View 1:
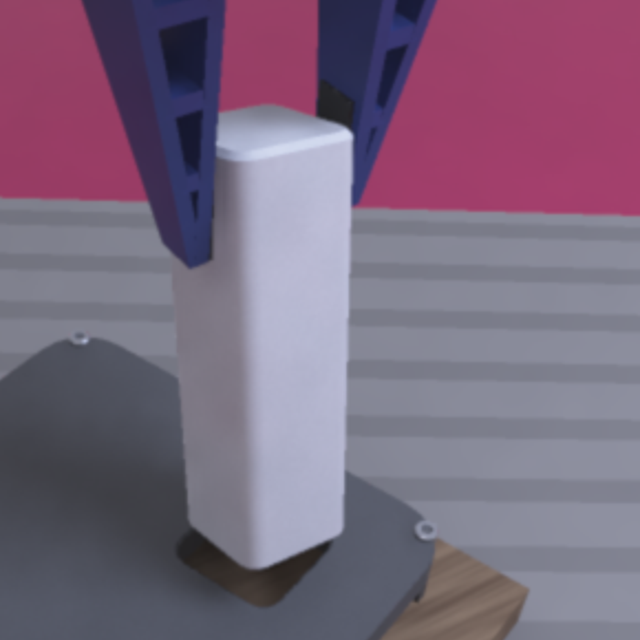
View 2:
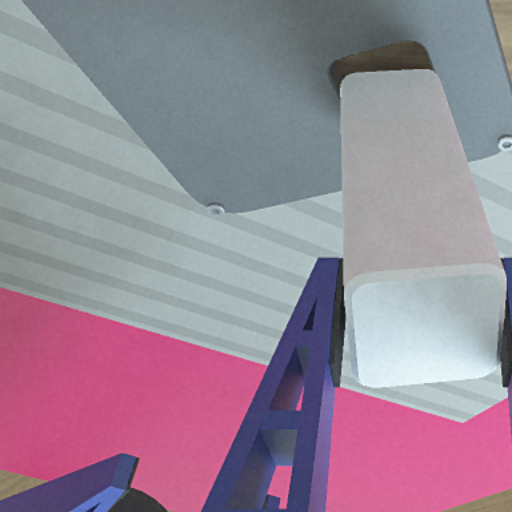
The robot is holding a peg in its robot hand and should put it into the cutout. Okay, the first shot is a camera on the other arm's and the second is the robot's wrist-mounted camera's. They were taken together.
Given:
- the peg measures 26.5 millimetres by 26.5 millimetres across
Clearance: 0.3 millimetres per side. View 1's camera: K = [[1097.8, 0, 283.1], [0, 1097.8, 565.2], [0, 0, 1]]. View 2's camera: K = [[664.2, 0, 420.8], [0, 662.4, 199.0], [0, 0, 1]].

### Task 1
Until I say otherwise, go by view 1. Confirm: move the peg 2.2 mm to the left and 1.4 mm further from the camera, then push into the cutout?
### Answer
Not yet. Tilt the peg's rear end 4.1° to the right and 15.5° nearer to the camera, pivoting on its tip. Roll it 17.8° anticlockwise, as seen from its rear end. Then make that move, and guide it straight in.
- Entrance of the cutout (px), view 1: (254, 544)
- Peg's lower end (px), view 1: (265, 527)
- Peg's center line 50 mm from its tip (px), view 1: (260, 311)
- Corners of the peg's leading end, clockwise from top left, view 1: (189, 522), (277, 487), (343, 533), (252, 573)
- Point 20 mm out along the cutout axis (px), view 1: (257, 483)
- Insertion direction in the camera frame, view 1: [-0.05, 0.63, 0.78]
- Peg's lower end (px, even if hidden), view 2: (391, 114)
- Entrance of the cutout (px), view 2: (388, 90)
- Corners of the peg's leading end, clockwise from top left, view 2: (343, 75), (435, 70), (435, 150), (350, 156)
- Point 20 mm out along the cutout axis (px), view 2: (386, 139)
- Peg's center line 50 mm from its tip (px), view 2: (408, 218)
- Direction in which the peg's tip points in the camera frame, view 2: [-0.11, -0.54, 0.83]
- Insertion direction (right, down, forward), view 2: [0.00, -0.74, 0.67]
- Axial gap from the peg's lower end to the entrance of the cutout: 7.4 mm
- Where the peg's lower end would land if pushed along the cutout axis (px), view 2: (392, 97)
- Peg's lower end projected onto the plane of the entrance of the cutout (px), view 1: (264, 549)
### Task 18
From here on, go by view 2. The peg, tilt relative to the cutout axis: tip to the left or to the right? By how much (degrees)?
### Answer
Left, 5.1°
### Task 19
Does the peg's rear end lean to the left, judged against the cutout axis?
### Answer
No
